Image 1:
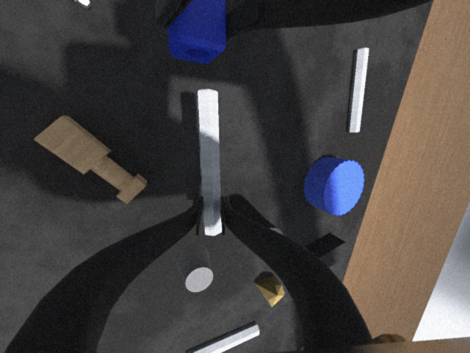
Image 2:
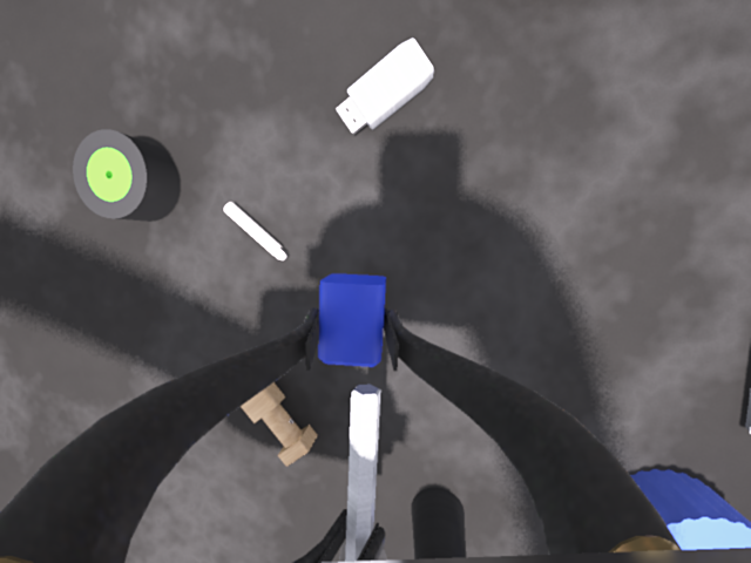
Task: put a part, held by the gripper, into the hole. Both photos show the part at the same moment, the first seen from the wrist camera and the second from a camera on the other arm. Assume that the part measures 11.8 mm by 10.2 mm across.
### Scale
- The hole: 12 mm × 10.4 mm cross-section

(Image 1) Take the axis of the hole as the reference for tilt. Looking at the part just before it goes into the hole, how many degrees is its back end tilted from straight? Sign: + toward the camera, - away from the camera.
+3°
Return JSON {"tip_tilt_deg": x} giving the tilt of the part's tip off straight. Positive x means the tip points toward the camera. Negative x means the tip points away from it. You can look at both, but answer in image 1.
{"tip_tilt_deg": -3}
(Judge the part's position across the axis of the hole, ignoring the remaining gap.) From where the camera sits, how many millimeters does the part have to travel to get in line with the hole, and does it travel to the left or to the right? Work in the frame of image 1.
4 mm, to the left
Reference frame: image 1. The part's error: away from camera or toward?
Away from the camera.
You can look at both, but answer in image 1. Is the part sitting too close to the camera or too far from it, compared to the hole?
Too far
